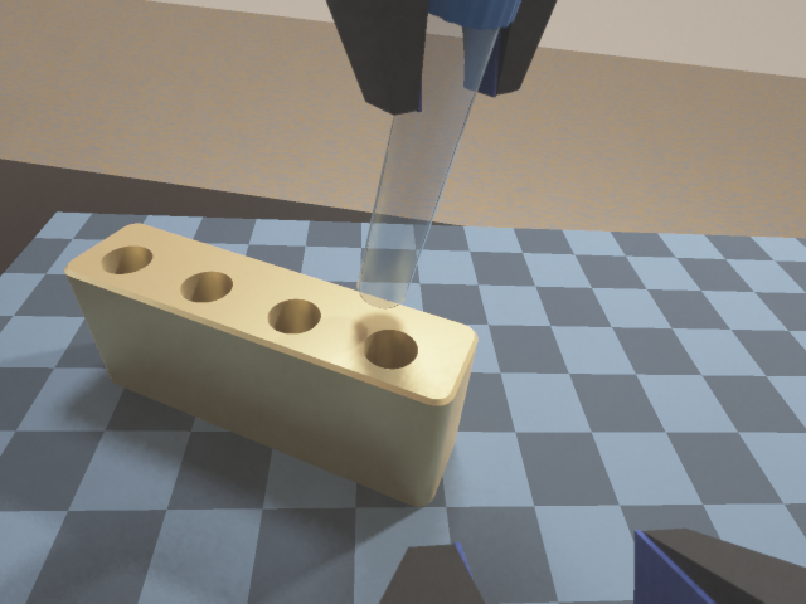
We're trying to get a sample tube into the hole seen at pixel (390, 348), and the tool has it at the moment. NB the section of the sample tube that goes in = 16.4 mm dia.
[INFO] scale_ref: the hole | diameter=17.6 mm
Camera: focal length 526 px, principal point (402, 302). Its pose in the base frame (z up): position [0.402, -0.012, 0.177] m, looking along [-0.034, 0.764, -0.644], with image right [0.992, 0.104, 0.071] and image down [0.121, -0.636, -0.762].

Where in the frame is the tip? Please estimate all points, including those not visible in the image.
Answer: (381, 289)

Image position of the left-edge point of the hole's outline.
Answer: (363, 346)

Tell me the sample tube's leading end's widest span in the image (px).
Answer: 45

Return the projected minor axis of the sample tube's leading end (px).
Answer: 35

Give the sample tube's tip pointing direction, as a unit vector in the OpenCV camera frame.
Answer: [-0.20, 0.58, 0.79]

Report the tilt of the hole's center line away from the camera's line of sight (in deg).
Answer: 45

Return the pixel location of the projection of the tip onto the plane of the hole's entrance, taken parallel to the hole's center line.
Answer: (380, 317)

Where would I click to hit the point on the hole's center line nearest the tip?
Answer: (392, 320)

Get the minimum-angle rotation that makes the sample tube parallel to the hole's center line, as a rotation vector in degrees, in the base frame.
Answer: [-12, -9, 0]

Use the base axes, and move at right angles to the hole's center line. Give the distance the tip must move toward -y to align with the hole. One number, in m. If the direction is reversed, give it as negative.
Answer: +0.0141

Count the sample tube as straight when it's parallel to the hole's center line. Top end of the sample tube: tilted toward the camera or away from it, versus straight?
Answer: Toward

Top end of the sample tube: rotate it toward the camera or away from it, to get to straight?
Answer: Away

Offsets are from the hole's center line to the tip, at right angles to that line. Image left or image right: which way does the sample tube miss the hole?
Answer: Image left

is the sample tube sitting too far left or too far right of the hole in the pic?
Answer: too far left

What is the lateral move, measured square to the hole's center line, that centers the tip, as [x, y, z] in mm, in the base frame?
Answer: [5.3, -14.1, 0.0]

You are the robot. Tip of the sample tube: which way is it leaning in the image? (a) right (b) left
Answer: b

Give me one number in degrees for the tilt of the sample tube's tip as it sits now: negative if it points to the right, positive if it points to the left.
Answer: +8°

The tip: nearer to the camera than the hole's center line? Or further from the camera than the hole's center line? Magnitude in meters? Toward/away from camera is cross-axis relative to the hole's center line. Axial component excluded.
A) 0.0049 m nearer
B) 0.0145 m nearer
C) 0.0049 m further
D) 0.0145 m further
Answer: D

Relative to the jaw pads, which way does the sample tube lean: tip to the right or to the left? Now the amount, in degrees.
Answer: 2 degrees left

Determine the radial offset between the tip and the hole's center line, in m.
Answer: 0.0151

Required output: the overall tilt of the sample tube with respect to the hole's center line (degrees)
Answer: 15
